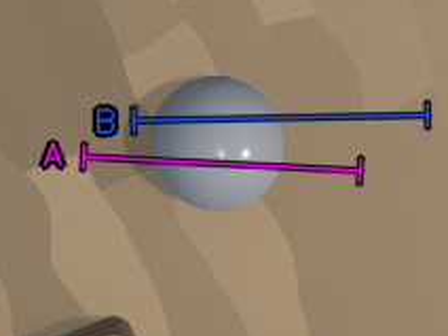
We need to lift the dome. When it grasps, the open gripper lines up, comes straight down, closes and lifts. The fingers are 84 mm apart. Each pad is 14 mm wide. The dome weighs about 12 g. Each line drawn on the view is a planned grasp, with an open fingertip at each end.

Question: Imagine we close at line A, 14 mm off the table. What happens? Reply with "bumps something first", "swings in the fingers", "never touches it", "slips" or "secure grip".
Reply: slips
